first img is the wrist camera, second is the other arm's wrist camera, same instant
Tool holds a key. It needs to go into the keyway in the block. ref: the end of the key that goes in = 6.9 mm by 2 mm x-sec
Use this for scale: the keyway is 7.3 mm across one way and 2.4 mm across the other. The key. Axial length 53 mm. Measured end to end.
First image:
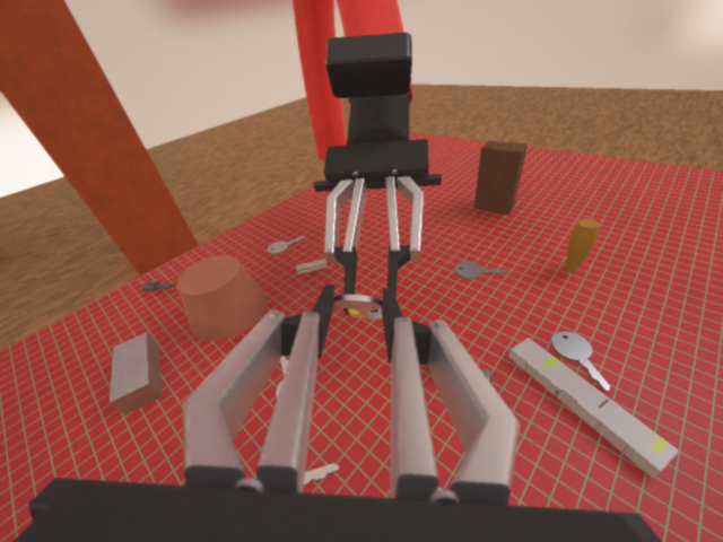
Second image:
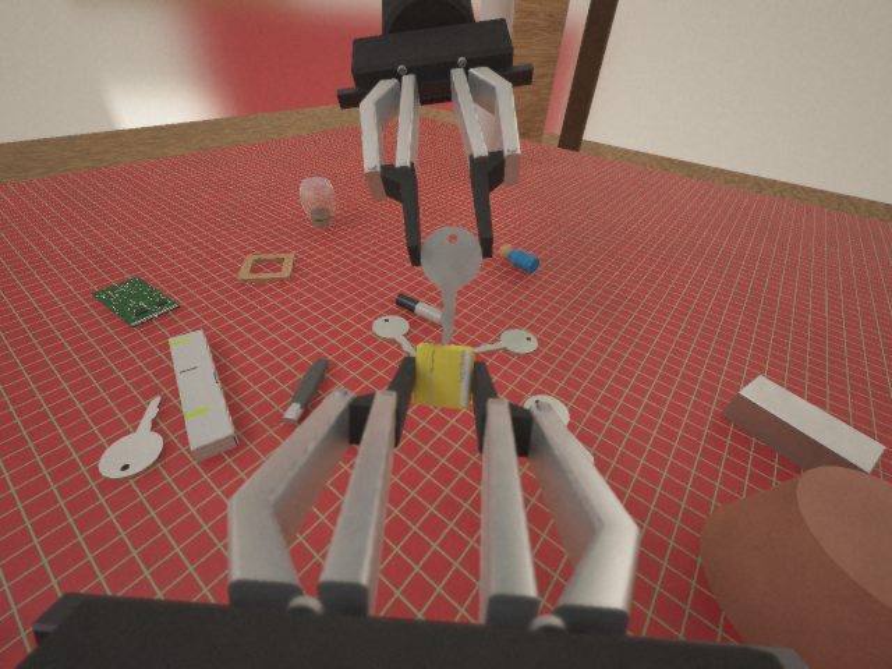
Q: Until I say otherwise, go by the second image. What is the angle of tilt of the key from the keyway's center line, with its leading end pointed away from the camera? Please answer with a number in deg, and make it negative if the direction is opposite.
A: 6
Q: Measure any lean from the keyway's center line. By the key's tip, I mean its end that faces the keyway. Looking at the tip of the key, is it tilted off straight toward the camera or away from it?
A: Away
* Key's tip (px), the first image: [367, 315]
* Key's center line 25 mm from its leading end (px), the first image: [361, 307]
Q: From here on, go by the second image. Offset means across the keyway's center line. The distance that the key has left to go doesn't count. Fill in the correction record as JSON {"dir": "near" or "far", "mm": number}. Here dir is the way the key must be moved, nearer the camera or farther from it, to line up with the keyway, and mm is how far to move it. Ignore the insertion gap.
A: {"dir": "near", "mm": 3.4}
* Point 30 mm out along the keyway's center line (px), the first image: [366, 305]
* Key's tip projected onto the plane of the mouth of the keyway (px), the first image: [367, 315]
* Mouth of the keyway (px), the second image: [436, 344]
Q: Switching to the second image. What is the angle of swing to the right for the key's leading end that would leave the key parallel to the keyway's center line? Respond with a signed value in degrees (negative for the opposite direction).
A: 0
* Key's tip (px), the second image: [444, 343]
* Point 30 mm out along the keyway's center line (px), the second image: [442, 277]
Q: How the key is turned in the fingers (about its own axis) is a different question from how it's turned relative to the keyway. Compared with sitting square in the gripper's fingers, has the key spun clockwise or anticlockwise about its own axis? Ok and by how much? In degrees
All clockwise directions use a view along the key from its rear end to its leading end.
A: 2 degrees clockwise
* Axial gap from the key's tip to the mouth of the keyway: 0.3 mm
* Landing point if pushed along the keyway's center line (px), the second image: [444, 344]
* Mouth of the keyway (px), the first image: [372, 310]
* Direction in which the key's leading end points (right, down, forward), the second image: [-0.08, 0.99, 0.13]
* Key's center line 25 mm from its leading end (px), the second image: [448, 289]
